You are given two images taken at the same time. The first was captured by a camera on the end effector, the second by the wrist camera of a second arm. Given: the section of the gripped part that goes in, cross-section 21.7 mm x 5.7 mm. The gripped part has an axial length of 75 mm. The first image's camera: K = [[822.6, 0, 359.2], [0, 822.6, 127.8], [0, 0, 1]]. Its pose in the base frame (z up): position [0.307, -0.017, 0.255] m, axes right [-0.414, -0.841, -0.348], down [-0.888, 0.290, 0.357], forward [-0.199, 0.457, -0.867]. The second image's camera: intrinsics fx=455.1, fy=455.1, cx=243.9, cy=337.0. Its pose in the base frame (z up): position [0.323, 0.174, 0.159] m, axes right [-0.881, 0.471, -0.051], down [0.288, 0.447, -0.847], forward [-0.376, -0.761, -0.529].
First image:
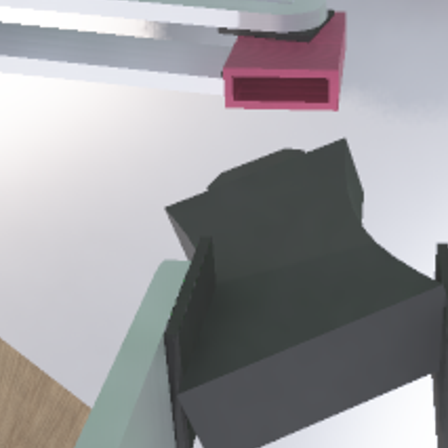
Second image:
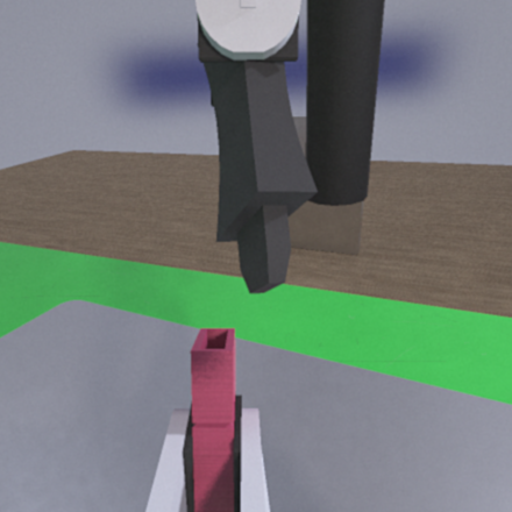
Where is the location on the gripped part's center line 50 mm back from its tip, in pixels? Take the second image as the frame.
(246, 90)

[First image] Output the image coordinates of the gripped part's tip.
(256, 168)

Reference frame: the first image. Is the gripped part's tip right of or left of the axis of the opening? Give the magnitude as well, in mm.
0 mm

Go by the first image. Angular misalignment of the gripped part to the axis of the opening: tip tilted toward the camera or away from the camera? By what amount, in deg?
away, 10 degrees

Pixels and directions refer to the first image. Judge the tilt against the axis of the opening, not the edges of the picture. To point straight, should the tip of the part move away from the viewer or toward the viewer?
toward

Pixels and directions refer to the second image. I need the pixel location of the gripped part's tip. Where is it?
(266, 288)

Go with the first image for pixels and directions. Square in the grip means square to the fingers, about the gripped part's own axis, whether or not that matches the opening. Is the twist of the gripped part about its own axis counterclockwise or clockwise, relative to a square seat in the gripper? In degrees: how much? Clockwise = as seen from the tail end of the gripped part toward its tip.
counterclockwise, 18 degrees

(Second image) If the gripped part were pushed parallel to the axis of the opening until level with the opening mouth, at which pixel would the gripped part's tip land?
(265, 342)

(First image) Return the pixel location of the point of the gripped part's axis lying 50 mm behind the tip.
(295, 284)

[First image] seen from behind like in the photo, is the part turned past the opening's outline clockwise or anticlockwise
anticlockwise

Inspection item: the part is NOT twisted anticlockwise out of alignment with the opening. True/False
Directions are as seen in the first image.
False

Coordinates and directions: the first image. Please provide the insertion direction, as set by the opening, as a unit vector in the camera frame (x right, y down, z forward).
[0.03, -0.43, 0.90]

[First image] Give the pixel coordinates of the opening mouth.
(280, 89)

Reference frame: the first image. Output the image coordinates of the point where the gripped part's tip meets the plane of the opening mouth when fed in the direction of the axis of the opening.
(264, 140)

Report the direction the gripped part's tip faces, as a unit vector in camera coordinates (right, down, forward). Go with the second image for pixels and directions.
[0.10, 0.99, -0.05]

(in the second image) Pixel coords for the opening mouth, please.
(215, 338)

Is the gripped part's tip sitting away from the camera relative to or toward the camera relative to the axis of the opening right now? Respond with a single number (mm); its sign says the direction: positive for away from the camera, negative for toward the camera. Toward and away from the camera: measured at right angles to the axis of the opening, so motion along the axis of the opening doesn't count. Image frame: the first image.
+14

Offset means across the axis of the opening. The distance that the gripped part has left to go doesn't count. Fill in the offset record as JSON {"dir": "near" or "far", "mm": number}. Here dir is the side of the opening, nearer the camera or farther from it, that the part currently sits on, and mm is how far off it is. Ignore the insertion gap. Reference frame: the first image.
{"dir": "far", "mm": 14}

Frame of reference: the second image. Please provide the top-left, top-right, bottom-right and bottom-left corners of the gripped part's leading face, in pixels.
(249, 294), (268, 283), (285, 282), (264, 293)
